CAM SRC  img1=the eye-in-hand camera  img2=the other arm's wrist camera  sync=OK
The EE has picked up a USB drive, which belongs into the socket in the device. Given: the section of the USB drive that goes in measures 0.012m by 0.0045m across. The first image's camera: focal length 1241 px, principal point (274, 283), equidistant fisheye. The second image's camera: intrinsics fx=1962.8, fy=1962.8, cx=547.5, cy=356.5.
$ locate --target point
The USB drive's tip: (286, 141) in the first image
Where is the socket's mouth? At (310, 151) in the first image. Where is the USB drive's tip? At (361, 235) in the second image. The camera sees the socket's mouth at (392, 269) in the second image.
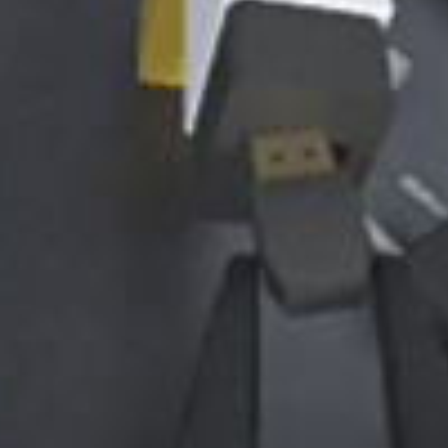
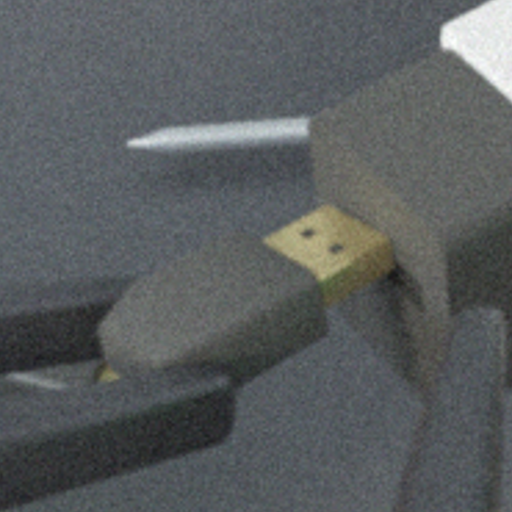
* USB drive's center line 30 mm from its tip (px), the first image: (322, 280)
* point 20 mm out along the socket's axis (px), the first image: (318, 247)
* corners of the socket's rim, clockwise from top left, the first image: (277, 136), (350, 145), (342, 165), (270, 156)
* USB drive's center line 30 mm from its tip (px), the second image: (157, 352)
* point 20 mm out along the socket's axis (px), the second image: (252, 349)
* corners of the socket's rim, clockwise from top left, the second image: (361, 225), (422, 286), (425, 314), (364, 253)
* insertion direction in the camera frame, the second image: [0.78, -0.48, 0.39]
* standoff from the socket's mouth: 1.0 mm
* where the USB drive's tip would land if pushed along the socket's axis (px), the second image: (368, 232)
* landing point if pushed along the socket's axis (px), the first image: (286, 137)
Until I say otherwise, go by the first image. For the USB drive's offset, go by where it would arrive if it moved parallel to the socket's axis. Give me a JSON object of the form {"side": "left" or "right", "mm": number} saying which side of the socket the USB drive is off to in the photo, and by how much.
{"side": "left", "mm": 3.8}
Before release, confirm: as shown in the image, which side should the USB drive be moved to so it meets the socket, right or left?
Right
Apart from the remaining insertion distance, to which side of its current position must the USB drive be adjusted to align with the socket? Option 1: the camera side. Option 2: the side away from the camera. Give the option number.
2
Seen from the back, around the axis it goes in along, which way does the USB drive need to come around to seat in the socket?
Clockwise
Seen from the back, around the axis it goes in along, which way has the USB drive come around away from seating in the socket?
Counterclockwise
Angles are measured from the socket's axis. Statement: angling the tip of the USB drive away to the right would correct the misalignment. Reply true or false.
true
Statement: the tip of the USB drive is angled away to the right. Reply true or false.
false
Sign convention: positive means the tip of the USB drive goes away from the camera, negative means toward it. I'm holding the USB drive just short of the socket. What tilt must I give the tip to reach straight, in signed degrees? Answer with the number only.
-4
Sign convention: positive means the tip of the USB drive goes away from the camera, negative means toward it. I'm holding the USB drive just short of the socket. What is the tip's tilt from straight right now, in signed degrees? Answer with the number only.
4
